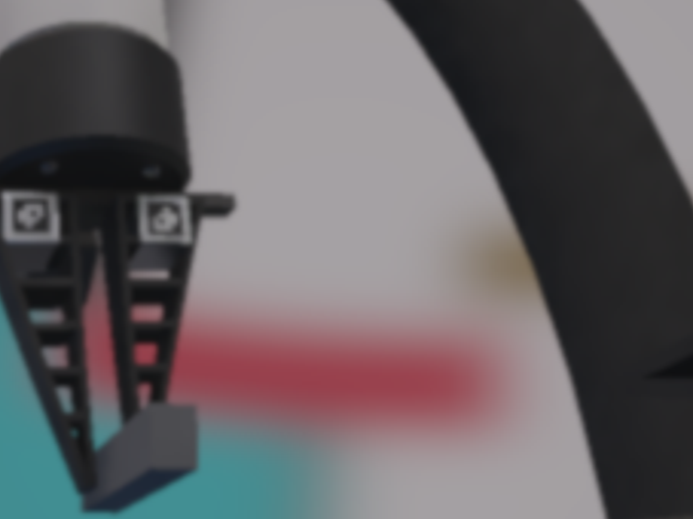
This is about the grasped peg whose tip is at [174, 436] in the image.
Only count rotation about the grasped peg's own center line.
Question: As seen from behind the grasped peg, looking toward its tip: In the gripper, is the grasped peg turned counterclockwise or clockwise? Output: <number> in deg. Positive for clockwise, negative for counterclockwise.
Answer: -6
